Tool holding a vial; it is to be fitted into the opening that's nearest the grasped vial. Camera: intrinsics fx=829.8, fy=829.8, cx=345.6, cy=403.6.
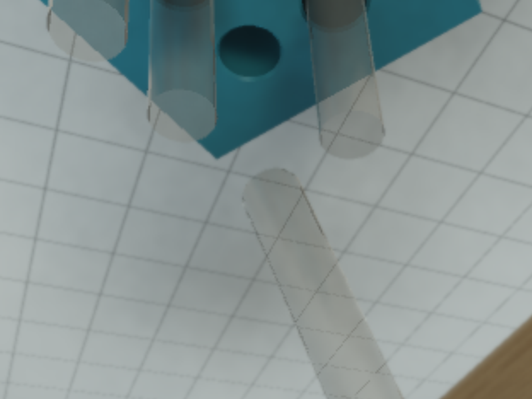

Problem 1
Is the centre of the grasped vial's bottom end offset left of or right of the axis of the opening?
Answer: right
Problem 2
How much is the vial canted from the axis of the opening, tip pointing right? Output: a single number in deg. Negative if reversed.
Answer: -16
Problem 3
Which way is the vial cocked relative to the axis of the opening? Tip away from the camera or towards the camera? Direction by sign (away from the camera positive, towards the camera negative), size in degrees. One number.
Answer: 1
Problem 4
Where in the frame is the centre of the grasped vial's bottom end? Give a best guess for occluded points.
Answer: [269, 189]
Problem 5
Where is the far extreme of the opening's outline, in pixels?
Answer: [251, 79]
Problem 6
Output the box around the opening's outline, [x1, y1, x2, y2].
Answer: [218, 27, 280, 79]
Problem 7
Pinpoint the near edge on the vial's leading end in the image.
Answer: [268, 169]
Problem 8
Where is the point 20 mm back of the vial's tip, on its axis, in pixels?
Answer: [315, 289]
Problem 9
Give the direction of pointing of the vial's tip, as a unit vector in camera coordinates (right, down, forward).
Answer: [-0.36, -0.82, 0.44]
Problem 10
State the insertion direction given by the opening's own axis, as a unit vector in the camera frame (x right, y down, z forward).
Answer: [-0.09, -0.89, 0.46]
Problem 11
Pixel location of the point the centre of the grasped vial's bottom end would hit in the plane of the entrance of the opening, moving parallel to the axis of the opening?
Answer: [260, 55]
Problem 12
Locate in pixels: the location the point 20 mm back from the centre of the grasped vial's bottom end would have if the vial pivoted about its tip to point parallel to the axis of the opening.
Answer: [276, 298]
